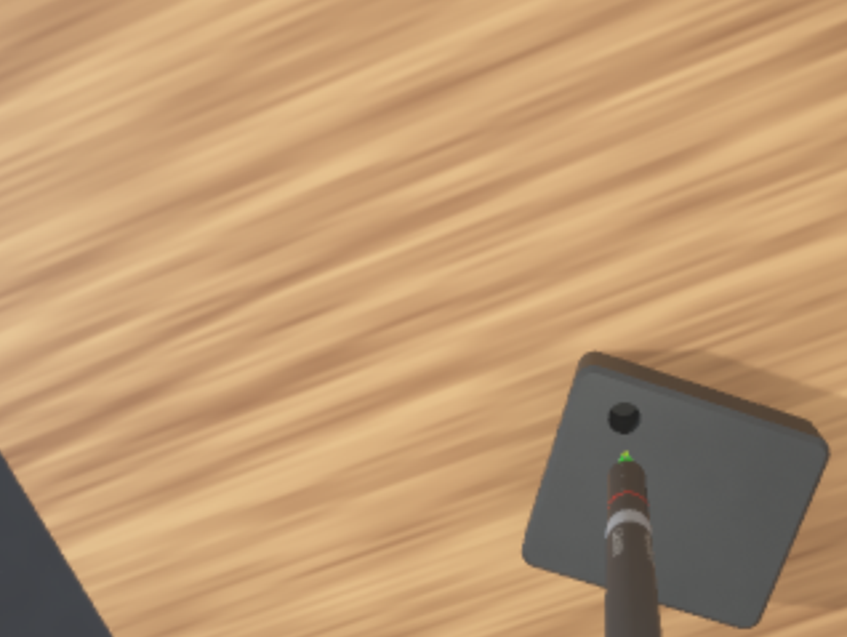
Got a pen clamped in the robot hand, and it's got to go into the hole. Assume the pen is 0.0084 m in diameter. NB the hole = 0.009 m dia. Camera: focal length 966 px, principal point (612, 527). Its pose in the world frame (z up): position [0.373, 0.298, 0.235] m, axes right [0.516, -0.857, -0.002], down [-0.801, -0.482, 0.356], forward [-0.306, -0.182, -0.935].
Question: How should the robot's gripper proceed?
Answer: It's lined up and straight, so slide it straight in.
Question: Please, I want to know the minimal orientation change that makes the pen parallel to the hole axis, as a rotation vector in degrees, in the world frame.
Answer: [0, -1, 0]
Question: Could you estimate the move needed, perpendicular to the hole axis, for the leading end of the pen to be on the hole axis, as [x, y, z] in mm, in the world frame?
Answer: [0.0, -0.1, 0.0]
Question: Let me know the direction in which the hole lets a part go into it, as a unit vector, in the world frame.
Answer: [0.00, 0.00, -1.00]
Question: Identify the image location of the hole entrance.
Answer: (624, 418)
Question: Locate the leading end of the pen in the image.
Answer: (625, 453)
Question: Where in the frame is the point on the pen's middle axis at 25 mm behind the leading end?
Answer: (626, 484)
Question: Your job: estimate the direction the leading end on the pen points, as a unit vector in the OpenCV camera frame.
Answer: [0.00, -0.35, 0.94]
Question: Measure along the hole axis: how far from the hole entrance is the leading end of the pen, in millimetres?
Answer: Hard to tell from nearly end-on: probably 13 to 41 mm. A side view would settle it.
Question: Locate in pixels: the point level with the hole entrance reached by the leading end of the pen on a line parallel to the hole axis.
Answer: (624, 418)
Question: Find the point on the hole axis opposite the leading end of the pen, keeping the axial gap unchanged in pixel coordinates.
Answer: (625, 453)
